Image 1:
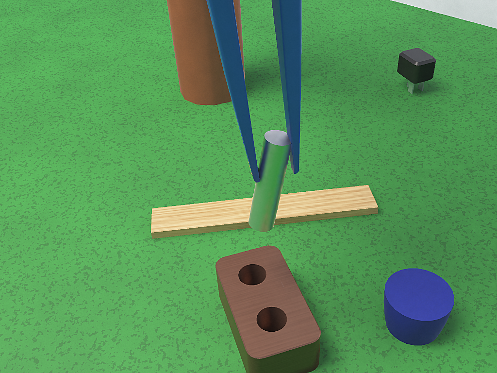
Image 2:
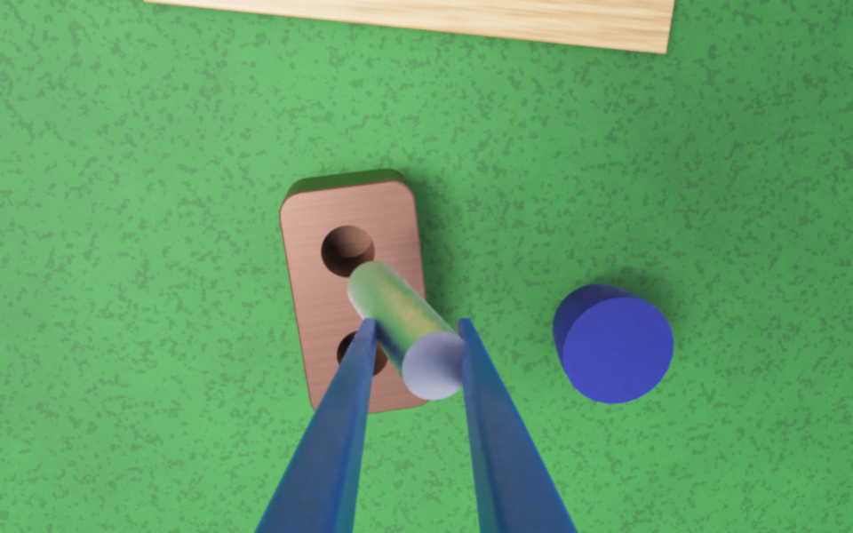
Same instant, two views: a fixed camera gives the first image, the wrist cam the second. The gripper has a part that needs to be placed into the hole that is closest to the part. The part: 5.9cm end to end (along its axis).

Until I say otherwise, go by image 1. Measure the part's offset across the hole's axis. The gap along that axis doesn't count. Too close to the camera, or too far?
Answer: Too far.

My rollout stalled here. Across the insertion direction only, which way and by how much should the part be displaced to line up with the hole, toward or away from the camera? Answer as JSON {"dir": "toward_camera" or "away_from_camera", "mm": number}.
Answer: {"dir": "toward_camera", "mm": 1.5}

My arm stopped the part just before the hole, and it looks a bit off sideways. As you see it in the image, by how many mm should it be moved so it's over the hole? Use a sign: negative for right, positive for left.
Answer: +7.3 mm

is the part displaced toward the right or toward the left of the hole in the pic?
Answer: toward the right

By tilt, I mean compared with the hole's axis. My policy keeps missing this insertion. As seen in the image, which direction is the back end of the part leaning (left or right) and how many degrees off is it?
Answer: Right, 11 degrees

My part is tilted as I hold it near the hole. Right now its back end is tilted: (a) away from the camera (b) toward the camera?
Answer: a

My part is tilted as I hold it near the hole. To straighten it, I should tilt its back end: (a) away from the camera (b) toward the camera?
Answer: b
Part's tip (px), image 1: (261, 223)
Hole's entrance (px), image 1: (252, 274)
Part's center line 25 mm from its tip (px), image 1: (268, 189)
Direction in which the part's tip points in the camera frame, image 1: [-0.14, 0.79, 0.59]
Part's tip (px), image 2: (374, 287)
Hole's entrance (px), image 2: (347, 251)
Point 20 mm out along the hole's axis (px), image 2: (347, 267)
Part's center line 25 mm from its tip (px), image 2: (396, 315)
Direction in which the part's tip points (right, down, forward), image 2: [-0.29, -0.26, 0.92]
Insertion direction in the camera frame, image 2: [-0.10, -0.26, 0.96]
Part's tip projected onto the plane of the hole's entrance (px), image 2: (370, 250)
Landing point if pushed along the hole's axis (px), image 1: (263, 272)

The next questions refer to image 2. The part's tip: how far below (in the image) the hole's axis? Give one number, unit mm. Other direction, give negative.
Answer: -0.3

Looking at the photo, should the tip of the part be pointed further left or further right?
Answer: It should be pointed further right.

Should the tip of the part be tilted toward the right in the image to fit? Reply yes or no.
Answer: yes
